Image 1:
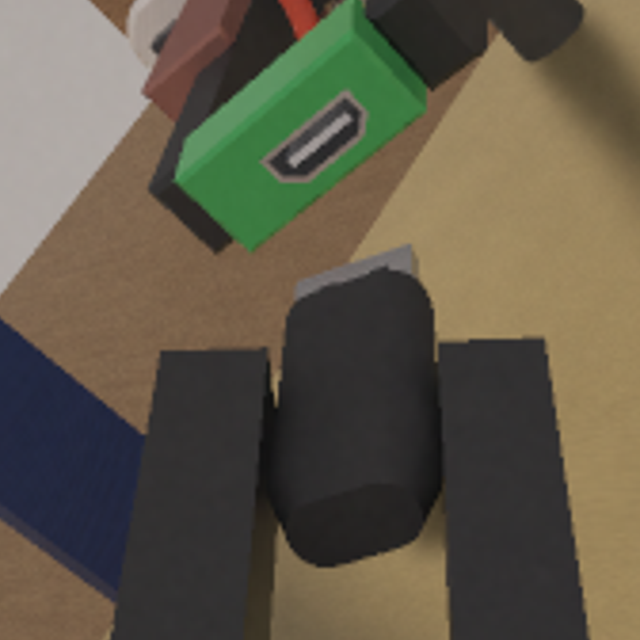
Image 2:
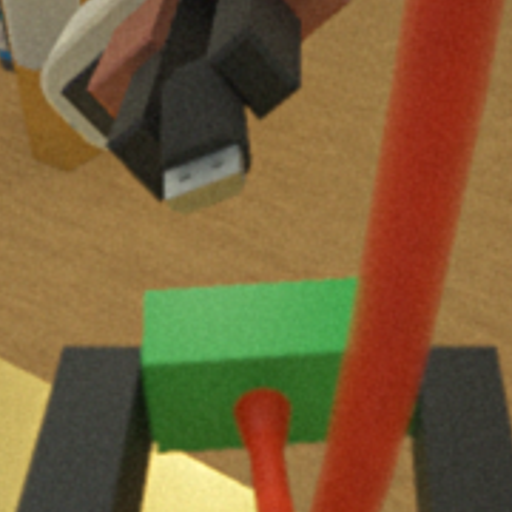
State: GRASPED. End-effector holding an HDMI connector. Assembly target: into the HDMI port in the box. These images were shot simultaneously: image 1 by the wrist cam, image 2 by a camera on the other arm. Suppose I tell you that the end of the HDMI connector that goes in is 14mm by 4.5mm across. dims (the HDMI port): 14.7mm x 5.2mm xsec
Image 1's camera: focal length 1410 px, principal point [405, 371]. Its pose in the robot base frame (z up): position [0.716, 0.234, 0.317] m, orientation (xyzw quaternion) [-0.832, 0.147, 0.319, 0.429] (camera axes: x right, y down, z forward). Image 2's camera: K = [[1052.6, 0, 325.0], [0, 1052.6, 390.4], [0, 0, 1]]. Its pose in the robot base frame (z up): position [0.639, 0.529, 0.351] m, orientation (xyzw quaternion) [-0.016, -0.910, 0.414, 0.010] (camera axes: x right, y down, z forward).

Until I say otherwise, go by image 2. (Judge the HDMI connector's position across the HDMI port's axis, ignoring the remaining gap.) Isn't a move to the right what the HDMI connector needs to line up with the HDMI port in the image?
Yes
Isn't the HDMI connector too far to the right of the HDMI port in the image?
No
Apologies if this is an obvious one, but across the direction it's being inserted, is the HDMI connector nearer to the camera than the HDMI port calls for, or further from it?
further
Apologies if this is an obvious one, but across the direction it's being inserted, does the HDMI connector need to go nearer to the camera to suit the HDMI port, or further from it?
nearer
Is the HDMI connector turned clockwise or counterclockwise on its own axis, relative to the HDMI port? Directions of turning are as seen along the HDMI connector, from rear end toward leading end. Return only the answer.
Clockwise
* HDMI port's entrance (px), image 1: [319, 142]
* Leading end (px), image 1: [360, 277]
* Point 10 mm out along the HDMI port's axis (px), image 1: [316, 172]
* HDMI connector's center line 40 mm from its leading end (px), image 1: [355, 490]
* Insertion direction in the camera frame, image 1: [-0.01, -0.54, 0.84]
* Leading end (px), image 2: [207, 195]
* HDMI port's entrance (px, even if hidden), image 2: [255, 332]
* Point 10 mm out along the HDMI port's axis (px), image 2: [251, 290]
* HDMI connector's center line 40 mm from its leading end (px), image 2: [202, 88]
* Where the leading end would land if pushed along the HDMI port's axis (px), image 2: [214, 352]
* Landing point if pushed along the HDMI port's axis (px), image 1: [364, 132]
